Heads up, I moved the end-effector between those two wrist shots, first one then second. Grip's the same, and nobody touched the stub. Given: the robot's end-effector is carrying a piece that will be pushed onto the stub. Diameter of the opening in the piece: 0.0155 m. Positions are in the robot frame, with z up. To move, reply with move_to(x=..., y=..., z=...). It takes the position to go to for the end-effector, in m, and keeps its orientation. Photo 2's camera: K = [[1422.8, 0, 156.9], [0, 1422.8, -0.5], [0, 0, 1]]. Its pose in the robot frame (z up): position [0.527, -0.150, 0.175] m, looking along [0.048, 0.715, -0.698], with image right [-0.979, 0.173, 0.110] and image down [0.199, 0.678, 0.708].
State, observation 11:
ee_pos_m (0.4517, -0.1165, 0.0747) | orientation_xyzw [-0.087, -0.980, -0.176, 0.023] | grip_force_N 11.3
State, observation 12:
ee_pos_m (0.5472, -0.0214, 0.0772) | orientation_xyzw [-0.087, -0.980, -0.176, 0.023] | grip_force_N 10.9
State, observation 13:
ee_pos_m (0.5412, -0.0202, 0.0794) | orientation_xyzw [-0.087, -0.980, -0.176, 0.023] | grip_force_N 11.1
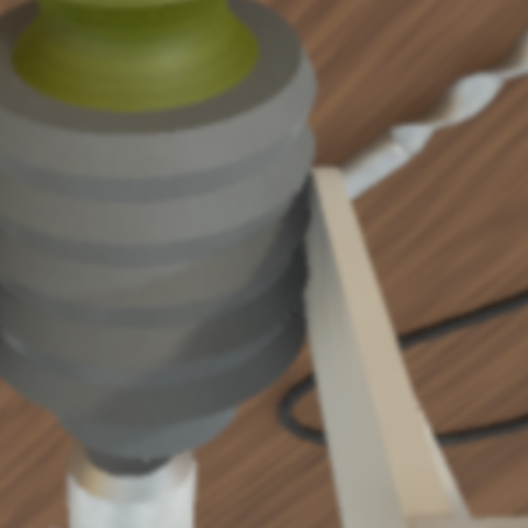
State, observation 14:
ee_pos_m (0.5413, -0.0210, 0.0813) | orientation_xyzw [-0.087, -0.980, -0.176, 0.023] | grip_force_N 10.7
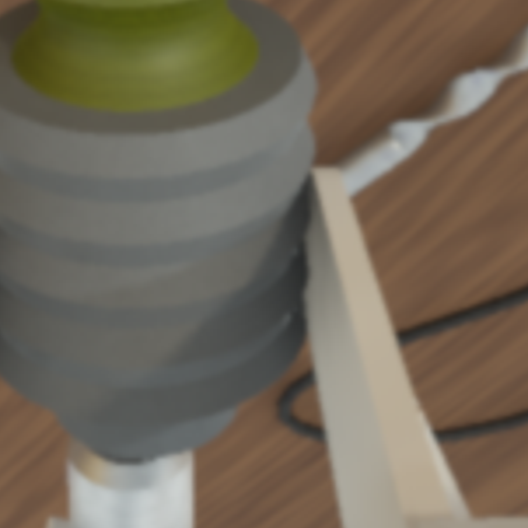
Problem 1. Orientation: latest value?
[-0.087, -0.980, -0.176, 0.023]
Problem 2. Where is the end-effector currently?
(0.5413, -0.0210, 0.0813)
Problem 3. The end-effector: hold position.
move_to(x=0.5413, y=-0.0210, z=0.0813)
